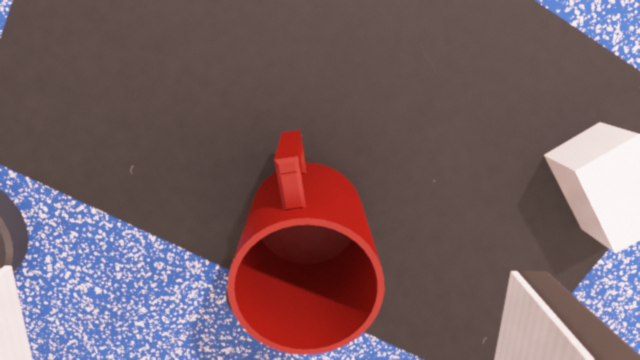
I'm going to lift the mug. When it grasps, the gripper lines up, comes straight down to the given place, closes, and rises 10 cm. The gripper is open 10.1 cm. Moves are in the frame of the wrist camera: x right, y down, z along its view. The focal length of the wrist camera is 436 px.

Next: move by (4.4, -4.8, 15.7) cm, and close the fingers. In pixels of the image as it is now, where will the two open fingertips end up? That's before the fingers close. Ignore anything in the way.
(288, 145) and (464, 148)

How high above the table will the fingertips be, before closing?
5.4 cm

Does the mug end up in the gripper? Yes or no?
No
